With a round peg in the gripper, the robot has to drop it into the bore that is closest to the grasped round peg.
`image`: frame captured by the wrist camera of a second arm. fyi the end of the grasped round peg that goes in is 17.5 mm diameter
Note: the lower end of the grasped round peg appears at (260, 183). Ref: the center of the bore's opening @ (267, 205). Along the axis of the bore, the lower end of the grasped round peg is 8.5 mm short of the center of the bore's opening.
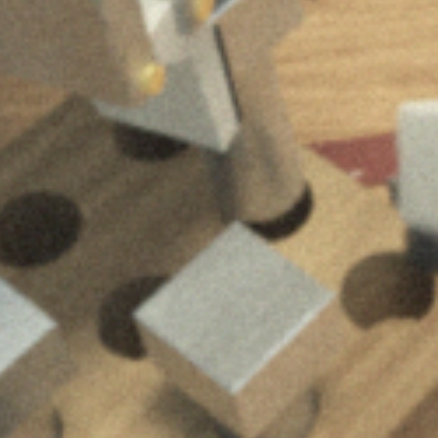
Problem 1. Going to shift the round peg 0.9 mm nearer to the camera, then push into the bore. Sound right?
No. That move goes the wrong way. Tilt the round peg's tail end 2° to the right, pivoting on its tip. Shift the round peg 0.9 mm further from the camera. Then push it straight in.
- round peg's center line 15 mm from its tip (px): (244, 135)
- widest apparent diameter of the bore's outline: 95 px
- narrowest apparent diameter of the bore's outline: 75 px
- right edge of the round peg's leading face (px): (304, 171)
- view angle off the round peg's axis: 39°
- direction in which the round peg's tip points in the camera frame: [0.07, 0.67, 0.73]
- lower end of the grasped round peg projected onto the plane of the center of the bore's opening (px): (266, 209)
